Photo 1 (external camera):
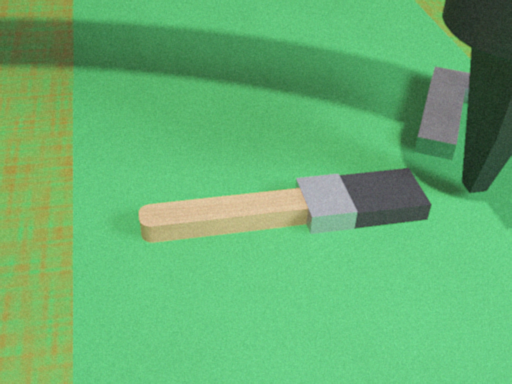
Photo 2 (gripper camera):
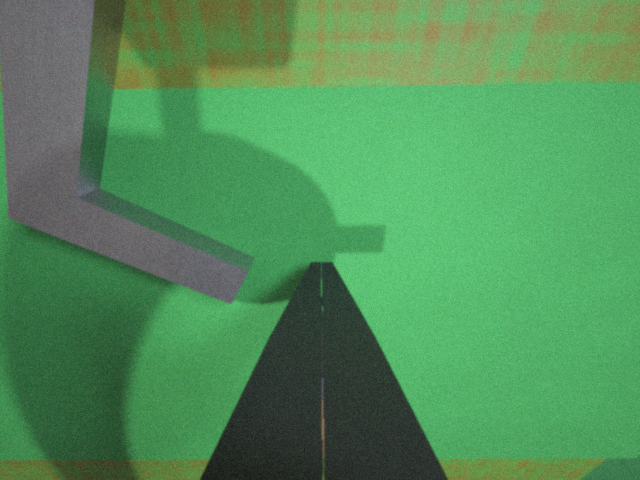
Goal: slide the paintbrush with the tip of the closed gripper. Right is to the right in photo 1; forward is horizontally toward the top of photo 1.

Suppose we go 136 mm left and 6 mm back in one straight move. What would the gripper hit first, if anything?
The paintbrush
